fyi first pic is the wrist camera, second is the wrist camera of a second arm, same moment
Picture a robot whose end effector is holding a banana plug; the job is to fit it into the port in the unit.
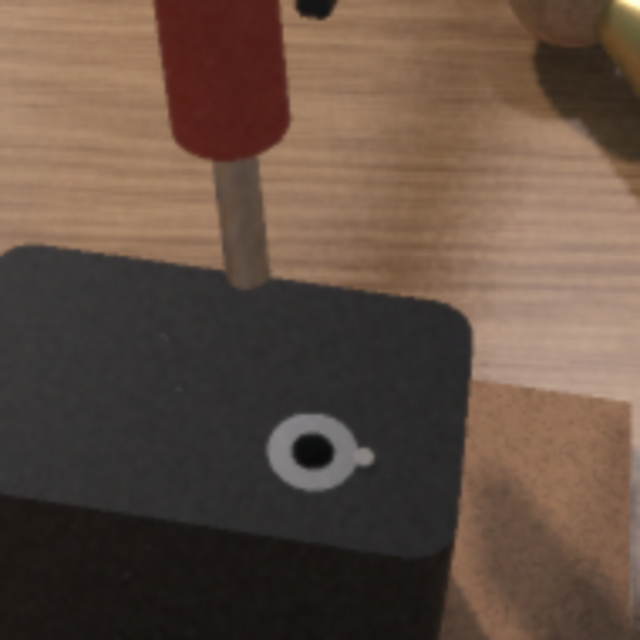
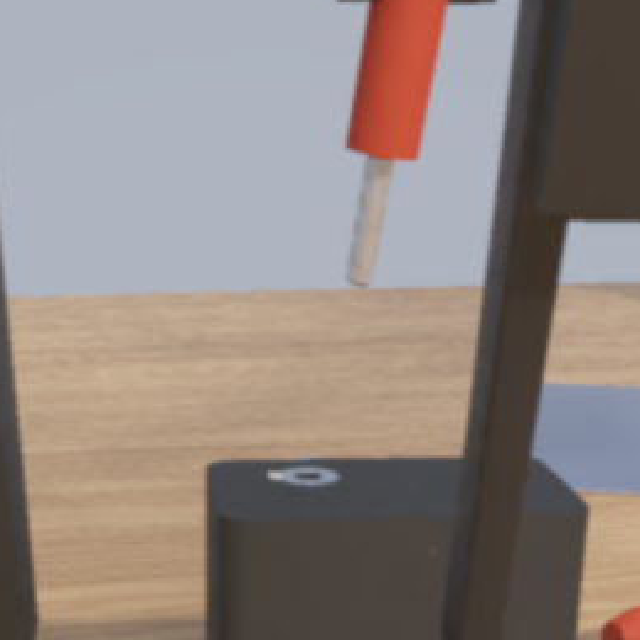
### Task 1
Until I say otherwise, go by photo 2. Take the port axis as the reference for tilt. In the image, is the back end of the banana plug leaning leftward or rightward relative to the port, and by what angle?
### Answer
Rightward, 8°

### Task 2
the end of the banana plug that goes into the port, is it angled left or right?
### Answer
left

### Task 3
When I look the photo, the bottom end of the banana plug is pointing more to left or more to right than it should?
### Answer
left

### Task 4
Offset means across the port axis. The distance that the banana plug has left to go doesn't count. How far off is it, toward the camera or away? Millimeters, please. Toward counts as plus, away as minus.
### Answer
-3.1 mm

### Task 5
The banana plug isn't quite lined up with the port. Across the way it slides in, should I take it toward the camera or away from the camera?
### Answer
toward

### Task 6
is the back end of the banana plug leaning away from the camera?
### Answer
no

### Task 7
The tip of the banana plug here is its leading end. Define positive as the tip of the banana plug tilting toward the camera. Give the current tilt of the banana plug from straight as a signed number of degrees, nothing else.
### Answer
-4

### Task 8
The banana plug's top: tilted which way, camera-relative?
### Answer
Toward the camera.

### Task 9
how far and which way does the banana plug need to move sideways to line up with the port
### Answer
6.4 mm left

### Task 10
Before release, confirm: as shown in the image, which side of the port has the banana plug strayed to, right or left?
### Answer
Right

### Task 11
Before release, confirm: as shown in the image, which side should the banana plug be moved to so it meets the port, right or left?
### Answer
Left
